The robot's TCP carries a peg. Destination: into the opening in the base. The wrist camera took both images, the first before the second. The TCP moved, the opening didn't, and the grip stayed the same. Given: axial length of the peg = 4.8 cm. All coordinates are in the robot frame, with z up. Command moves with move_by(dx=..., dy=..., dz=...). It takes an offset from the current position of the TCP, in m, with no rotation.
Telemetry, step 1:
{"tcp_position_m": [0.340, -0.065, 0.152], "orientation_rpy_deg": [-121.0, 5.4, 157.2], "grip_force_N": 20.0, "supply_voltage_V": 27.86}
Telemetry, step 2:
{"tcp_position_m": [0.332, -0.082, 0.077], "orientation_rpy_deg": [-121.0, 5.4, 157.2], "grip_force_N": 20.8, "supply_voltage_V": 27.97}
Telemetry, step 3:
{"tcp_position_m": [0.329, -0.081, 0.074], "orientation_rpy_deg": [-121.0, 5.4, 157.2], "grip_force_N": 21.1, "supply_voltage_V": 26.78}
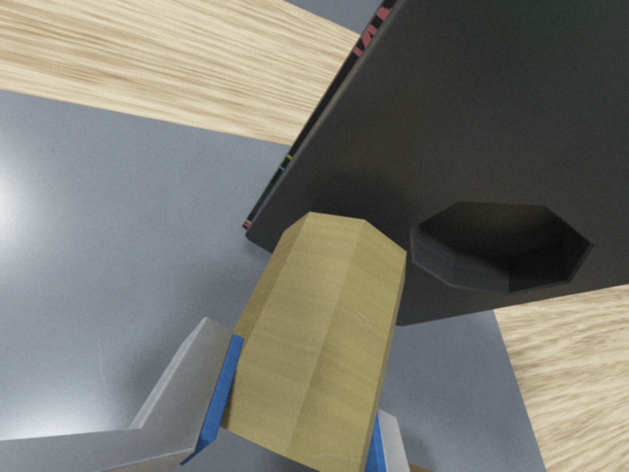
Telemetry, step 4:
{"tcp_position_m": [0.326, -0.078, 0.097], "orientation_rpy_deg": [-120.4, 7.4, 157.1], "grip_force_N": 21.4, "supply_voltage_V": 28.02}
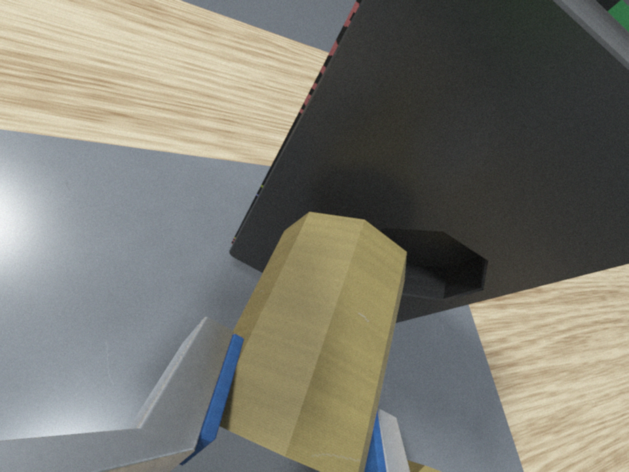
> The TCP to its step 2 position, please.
move_by(dx=0.006, dy=-0.004, dz=-0.020)

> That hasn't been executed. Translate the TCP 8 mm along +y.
move_by(dx=0.000, dy=0.008, dz=0.000)

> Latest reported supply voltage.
28.02 V
